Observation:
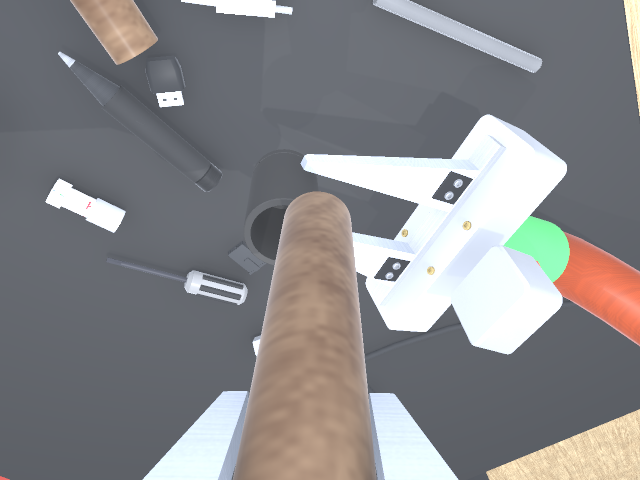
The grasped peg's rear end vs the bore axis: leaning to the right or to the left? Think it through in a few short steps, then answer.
Tip at (317, 222)
50 mm back along its center line: (313, 299)
If it were straight, that would be at (326, 308)
The difference has a component of 12.6 px to the left
At about 3.39 px/mm, that's 12.6 / 3.39 = 3.7 mm
Its rear end leans asin(3.7 / 50) = 4° that way, so its tip points to the right
Answer: Left

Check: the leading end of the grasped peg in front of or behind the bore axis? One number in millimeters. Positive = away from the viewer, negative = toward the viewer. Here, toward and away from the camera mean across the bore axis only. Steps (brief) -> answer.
Tip at (317, 222), bore at (283, 234)
Gap along the axis ≈ 2.8 mm
Pushed straight in, it lands at (317, 219)
Its miss has a component of 13.9 px toward the viewer
Scale that way ≈ 2.15 px/mm
Offset = 13.9 / 2.15 = 6.5 mm
Answer: -6.5

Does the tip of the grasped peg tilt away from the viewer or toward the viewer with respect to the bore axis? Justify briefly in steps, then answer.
If it were straight, the grasped peg would be seen about 31° from end-on
It's seen about 27° from end-on
Its rear end leans 31 - 27 = 4° toward the viewer, so its tip points away from the viewer
Answer: Away

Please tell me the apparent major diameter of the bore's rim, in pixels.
66 px

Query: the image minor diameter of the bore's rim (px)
56 px

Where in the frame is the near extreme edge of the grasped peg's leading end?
(316, 191)

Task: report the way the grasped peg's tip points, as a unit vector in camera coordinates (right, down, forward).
[0.02, -0.50, 0.87]

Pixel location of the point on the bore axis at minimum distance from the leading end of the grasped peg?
(283, 238)
